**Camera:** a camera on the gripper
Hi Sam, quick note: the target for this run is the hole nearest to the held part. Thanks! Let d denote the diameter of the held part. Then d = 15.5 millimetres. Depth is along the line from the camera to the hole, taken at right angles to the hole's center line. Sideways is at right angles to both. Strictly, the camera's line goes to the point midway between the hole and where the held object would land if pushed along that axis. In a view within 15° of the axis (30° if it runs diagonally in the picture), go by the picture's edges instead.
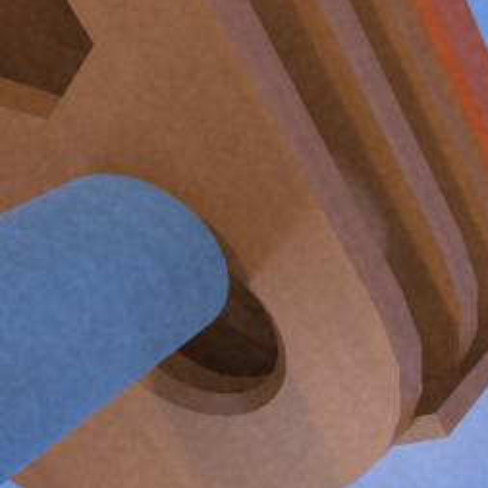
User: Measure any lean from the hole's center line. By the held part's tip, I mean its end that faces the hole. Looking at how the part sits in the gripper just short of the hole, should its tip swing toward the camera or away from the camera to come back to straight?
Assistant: Its tip should swing 6° toward the camera.
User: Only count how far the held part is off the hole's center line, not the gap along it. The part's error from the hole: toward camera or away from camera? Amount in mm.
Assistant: Toward camera, 4.9 mm.
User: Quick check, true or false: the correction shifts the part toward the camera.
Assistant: False
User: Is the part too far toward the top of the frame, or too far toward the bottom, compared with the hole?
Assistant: Too far toward the top
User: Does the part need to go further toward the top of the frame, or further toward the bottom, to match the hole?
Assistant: Further toward the bottom
